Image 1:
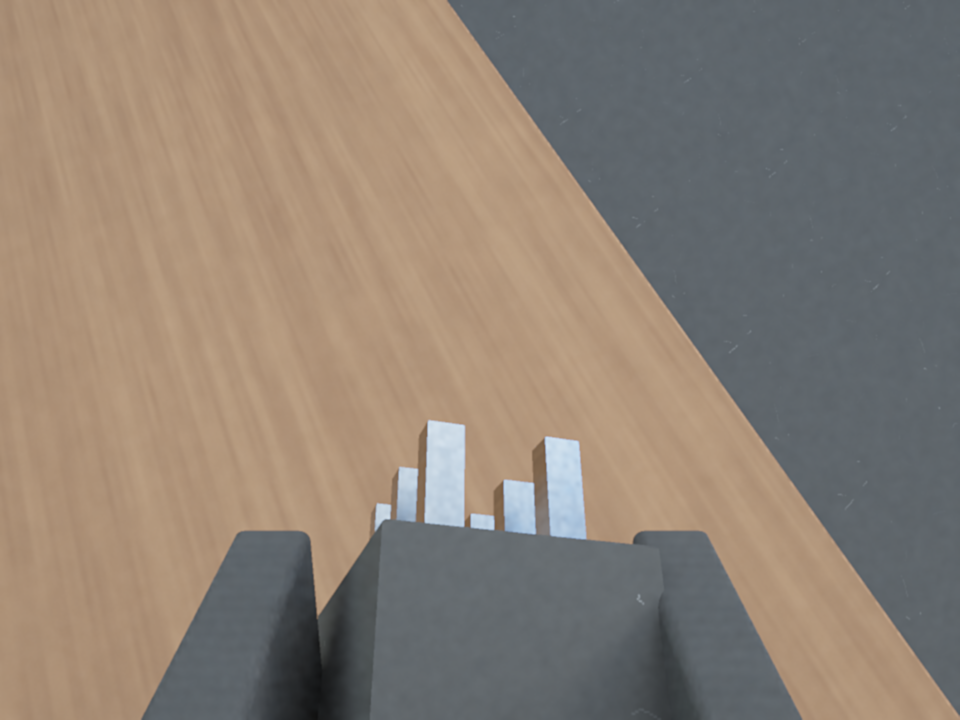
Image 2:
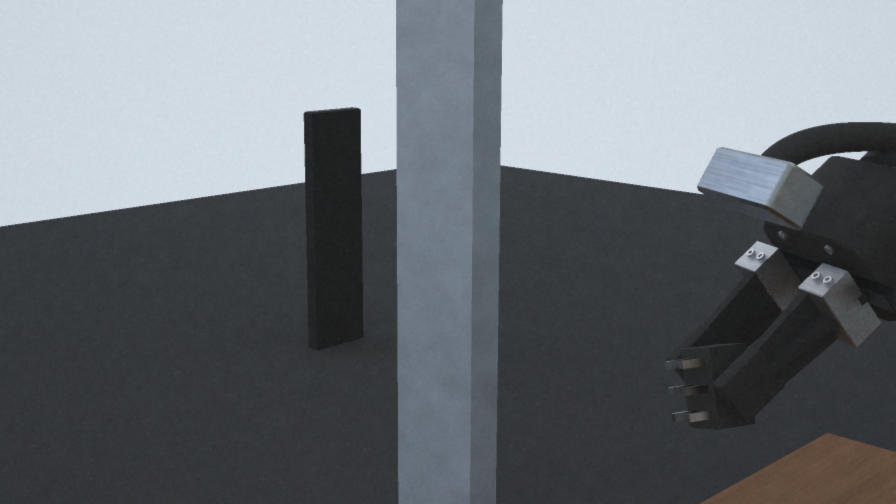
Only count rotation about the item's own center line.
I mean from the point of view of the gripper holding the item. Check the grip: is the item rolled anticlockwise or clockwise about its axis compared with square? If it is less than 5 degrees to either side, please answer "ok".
Clockwise

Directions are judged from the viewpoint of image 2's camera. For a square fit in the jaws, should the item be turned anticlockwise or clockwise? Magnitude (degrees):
18 degrees clockwise

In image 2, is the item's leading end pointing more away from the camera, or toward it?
Toward
